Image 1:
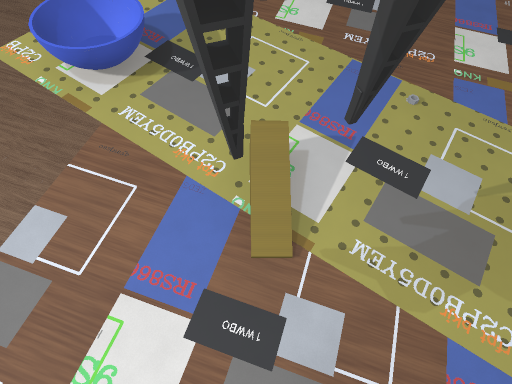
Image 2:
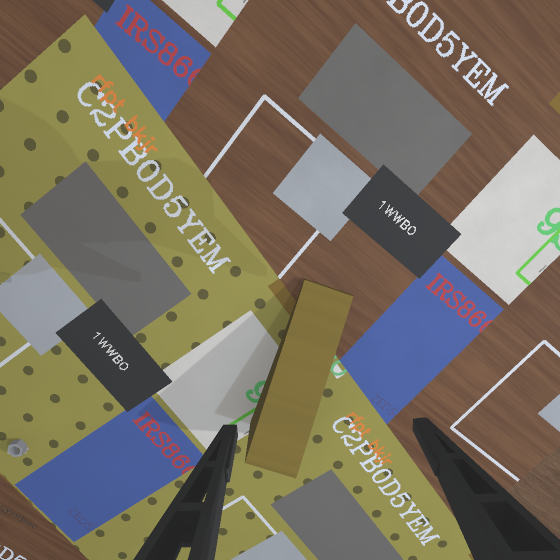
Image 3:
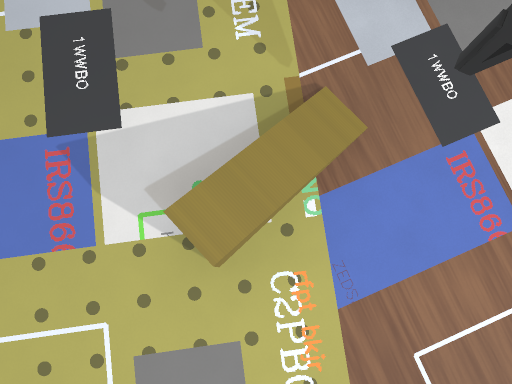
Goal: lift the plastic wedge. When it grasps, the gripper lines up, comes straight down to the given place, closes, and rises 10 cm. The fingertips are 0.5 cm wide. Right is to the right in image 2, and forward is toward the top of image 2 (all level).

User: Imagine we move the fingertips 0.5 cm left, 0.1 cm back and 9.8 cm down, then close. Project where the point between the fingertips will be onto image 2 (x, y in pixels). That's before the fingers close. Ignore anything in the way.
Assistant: (299, 327)

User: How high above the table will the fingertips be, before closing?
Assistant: 1.0 cm

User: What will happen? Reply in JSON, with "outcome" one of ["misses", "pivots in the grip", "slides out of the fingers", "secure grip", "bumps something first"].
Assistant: {"outcome": "slides out of the fingers"}
